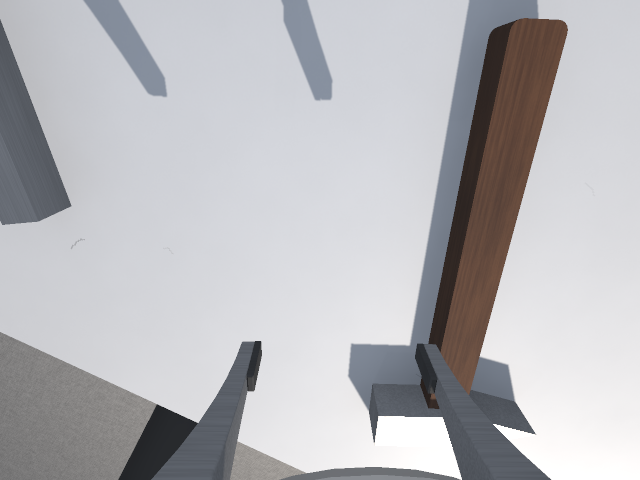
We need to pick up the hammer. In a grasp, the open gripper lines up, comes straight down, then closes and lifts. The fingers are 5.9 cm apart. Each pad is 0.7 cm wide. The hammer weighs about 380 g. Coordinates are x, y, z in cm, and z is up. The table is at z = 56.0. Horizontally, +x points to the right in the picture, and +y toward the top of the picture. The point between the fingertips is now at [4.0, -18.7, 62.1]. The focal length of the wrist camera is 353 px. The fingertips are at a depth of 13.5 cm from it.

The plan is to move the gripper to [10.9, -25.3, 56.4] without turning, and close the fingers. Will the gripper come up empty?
No.
